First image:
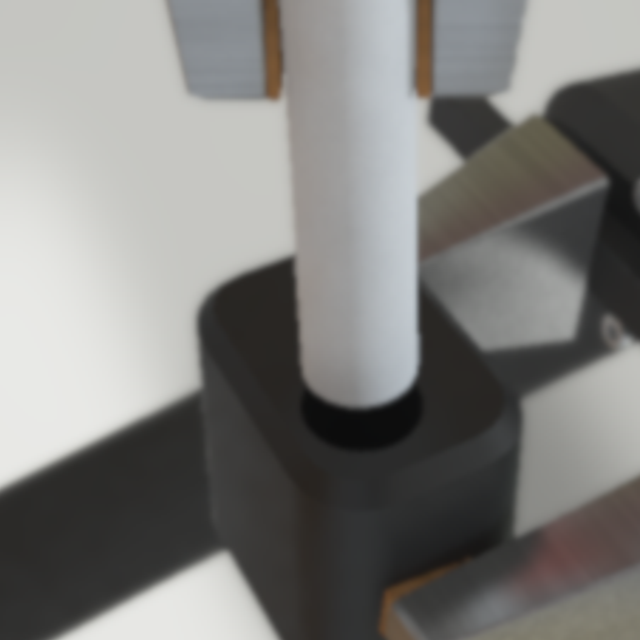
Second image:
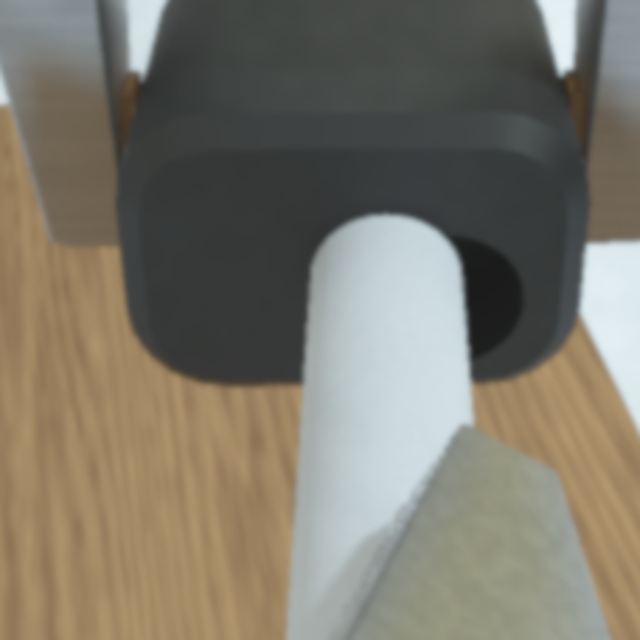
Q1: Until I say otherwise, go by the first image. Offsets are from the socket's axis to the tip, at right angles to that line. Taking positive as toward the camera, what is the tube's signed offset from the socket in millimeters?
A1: -5.3 mm
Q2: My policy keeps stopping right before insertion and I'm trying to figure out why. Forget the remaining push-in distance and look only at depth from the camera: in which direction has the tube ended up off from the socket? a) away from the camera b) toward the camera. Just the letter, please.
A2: a
